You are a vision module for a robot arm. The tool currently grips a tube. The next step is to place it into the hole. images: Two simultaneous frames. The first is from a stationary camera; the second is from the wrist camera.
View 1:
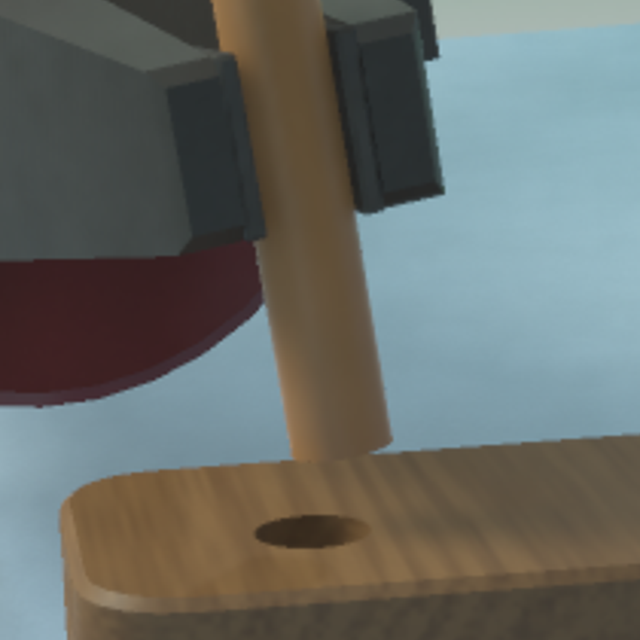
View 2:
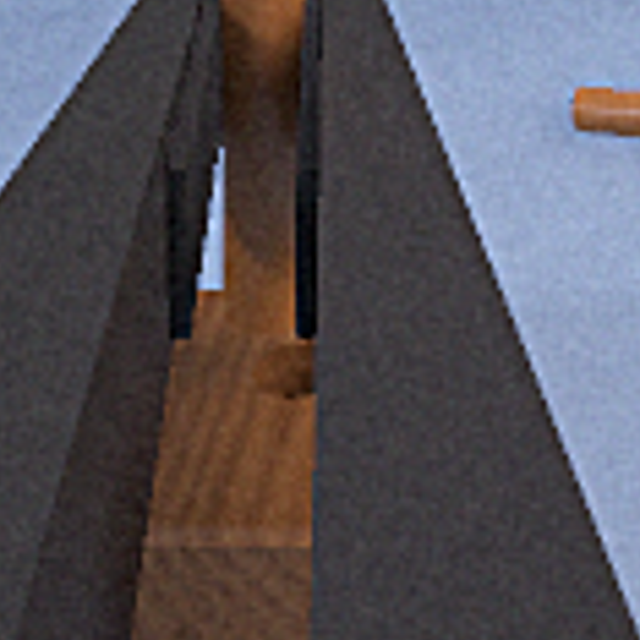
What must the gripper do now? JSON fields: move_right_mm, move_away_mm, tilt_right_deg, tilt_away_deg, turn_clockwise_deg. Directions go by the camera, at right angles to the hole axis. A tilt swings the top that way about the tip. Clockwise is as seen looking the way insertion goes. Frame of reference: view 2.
{"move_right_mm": 2.8, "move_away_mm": 0.0, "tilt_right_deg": -6, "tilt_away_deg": 5, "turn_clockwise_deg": 0}
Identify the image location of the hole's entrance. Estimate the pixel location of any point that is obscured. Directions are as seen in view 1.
(312, 531)
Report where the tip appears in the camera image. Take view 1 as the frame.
(342, 447)
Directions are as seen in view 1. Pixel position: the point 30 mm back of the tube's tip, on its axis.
(279, 80)
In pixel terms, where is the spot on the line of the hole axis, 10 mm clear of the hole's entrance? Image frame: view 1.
(308, 412)
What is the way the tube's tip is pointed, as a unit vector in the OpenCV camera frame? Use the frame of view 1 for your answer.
[0.20, 0.94, 0.26]
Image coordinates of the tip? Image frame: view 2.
(263, 309)
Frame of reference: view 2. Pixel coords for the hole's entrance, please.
(299, 368)
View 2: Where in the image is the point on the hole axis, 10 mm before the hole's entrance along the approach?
(288, 273)
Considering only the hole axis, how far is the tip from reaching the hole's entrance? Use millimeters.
6.7 mm
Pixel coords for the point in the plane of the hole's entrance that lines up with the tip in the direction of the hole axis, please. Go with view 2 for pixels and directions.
(271, 373)
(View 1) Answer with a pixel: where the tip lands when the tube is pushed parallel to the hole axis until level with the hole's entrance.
(344, 526)
